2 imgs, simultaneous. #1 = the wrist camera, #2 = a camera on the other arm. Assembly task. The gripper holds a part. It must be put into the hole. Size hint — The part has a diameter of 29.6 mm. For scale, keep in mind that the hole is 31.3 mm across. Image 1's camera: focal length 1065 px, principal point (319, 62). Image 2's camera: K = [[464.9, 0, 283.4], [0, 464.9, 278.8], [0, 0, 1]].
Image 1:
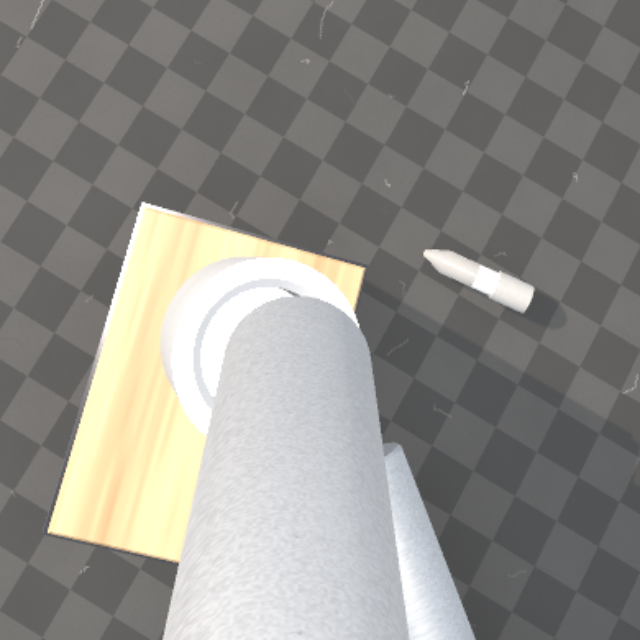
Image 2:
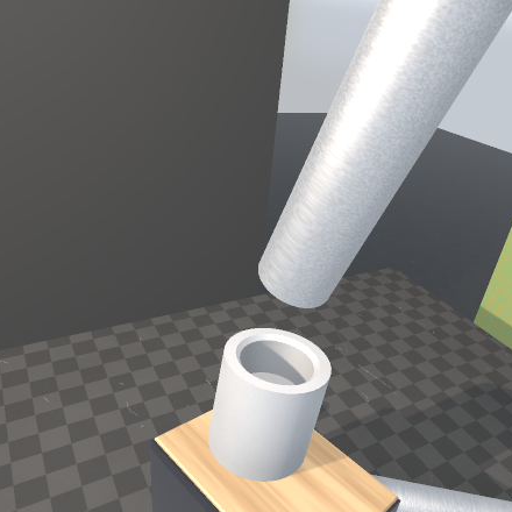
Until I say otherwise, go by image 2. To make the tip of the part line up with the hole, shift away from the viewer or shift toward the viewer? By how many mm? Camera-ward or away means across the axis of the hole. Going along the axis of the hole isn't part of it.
0 mm
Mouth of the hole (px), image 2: (278, 357)
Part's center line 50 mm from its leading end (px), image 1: (292, 498)
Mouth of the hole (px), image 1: (269, 356)
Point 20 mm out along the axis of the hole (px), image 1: (283, 365)
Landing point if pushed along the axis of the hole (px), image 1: (268, 350)
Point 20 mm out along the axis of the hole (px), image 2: (288, 316)
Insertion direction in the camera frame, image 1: [-0.20, 0.17, 0.96]
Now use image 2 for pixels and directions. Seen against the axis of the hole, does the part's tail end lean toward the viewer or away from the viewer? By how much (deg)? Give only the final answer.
Toward, 16.3°
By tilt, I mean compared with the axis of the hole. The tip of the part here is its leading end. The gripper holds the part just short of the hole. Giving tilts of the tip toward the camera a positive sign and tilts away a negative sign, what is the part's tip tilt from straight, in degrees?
-16.3°
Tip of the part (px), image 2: (294, 278)
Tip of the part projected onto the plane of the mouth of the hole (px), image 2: (275, 356)
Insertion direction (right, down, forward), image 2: [-0.21, 0.89, 0.41]
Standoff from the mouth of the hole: 36 mm
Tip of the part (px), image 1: (297, 367)
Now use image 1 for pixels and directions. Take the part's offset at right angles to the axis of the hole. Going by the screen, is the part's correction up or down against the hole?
The correction is down on the screen.
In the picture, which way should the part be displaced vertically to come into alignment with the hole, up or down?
Down
